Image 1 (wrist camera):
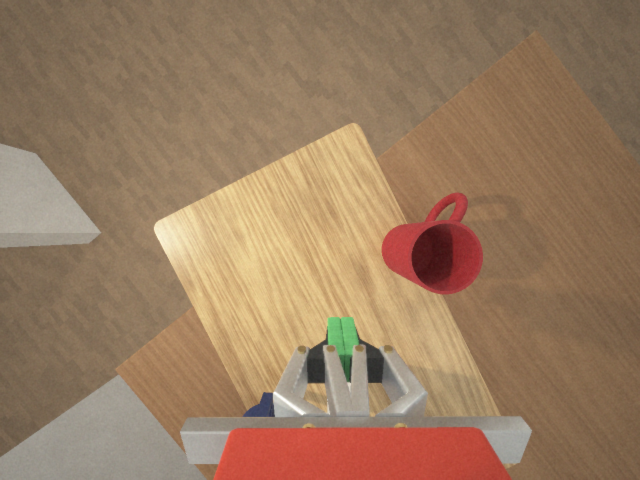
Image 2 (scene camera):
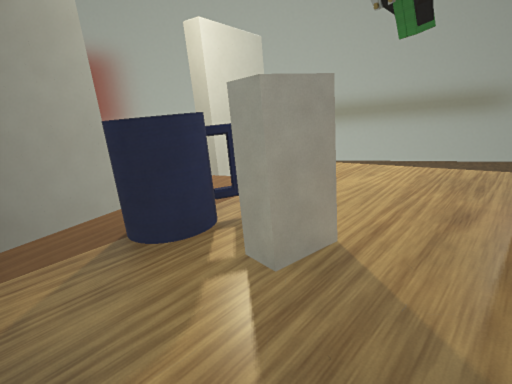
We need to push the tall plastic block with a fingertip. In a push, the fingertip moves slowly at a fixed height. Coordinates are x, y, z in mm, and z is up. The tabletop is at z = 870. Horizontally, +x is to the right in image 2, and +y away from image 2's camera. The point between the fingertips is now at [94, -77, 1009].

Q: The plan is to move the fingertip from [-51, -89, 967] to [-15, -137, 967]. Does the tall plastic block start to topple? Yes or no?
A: Yes
